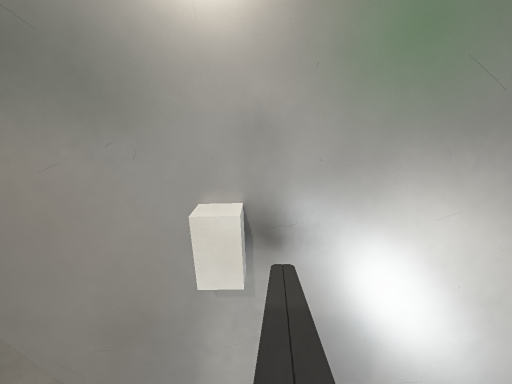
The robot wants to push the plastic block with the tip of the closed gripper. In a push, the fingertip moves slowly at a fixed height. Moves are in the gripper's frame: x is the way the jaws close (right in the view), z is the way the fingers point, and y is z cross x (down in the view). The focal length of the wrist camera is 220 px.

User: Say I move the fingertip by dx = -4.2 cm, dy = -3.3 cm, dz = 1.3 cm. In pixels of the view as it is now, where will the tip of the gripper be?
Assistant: (208, 213)

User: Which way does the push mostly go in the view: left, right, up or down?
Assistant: left

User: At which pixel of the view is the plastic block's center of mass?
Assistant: (220, 245)

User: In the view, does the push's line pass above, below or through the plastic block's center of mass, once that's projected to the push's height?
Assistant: Above it

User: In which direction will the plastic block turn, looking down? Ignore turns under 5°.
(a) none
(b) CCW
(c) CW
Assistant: b
